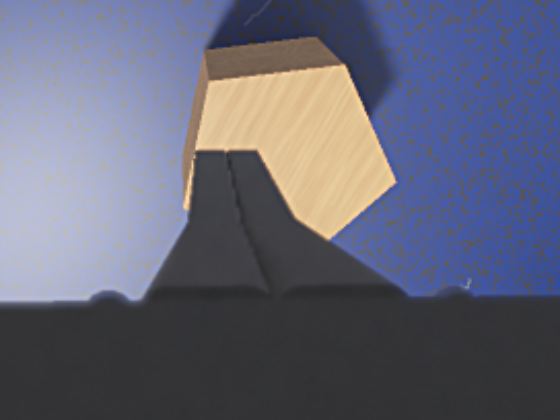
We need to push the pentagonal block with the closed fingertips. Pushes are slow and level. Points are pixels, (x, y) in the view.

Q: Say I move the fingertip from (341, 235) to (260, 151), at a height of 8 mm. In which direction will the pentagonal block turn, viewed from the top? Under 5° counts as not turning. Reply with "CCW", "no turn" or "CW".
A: CW
